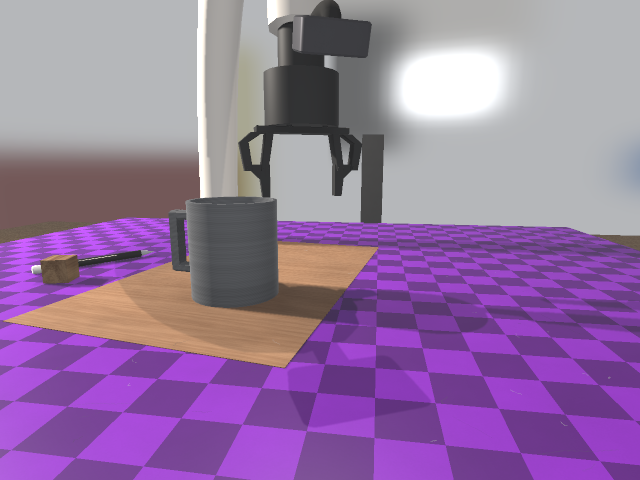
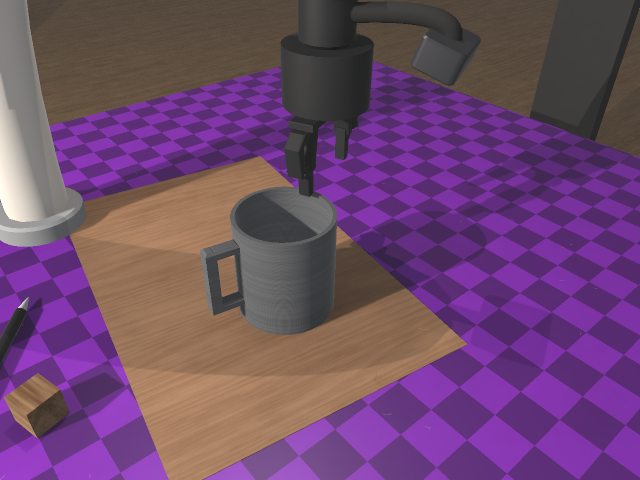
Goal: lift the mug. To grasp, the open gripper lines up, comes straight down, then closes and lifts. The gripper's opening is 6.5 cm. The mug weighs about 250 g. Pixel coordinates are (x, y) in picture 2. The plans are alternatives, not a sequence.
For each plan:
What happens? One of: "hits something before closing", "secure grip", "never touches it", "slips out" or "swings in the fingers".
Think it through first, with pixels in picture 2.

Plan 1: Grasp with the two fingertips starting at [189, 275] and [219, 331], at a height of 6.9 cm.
Way in: clear.
Between the pads: nothing. They close 3.8 cm to the side of it.
Answer: never touches it

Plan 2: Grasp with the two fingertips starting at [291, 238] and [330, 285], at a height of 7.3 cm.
Way in: clear.
The fingers overlap it by 2.0 cm from their tips.
Width at the pads: 0.3 cm
Once gripped, the pads press on it head-on.
Weight: about 250 g
Center of mass: [279, 268], 4.1 cm horizontally from the middle of where it's gripped
The pads can hold that.
Answer: secure grip

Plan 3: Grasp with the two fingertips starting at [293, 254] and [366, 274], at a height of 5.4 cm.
Way in: clear.
The fingers overlap it by 3.9 cm from their tips.
Width at the pads: 0.5 cm
Once gripped, the pads press on it head-on.
Weight: about 250 g
Center of mass: [279, 268], 4.5 cm horizontally from the middle of where it's gripped
The pads can hold that.
Answer: secure grip

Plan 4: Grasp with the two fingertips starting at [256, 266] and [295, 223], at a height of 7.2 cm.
Way in: clear.
The fingers overlap it by 2.1 cm from their tips.
Width at the pads: 0.2 cm
Once gripped, the pads press on it head-on.
Weight: about 250 g
Center of mass: [279, 268], 3.6 cm horizontally from the middle of where it's gripped
The pads can hold that.
Answer: secure grip

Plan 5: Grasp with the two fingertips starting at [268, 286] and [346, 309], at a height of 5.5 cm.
Way in: a finger hits the mug at [268, 244].
Answer: hits something before closing

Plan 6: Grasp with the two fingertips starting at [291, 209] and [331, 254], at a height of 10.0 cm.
Way in: clear.
Between the pads: nothing. They close 0.7 cm short of it.
Answer: never touches it
